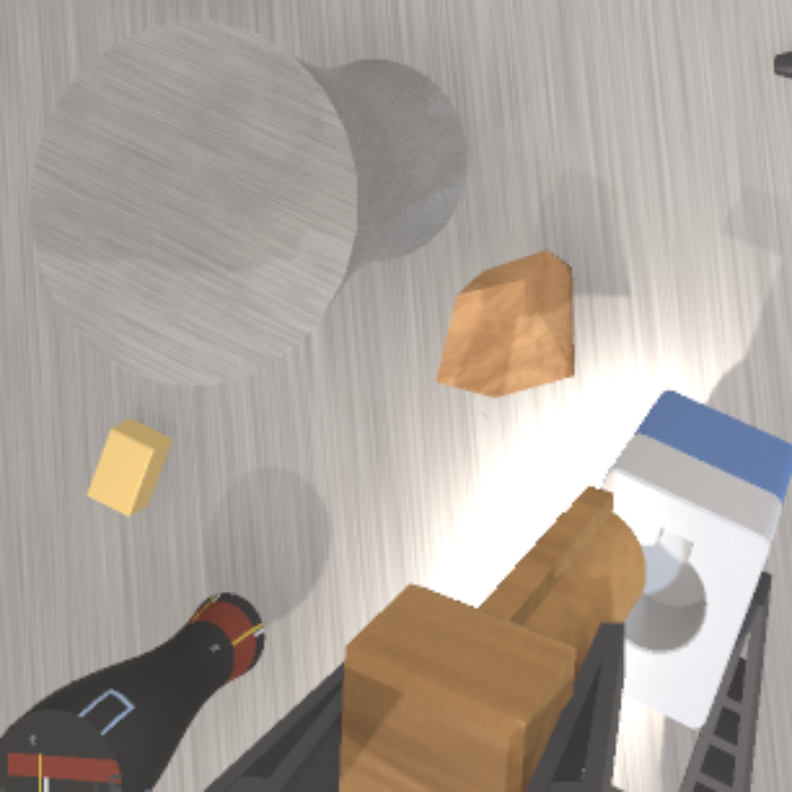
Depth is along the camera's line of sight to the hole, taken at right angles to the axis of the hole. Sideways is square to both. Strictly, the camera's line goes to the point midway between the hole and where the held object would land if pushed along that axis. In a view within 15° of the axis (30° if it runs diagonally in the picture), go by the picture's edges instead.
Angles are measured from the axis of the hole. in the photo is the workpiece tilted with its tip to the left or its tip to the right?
right
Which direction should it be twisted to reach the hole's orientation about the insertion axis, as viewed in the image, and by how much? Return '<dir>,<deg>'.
clockwise,15
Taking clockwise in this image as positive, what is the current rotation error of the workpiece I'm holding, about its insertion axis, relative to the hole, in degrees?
-15°
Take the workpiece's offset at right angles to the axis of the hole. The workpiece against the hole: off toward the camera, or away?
toward the camera
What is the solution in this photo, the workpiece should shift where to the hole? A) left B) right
B
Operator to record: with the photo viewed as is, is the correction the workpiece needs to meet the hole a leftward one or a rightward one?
Rightward
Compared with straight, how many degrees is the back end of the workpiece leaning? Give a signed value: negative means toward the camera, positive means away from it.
+6°
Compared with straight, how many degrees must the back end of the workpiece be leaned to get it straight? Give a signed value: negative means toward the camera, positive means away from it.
-6°
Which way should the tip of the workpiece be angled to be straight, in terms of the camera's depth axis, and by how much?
Away from the camera, 6°
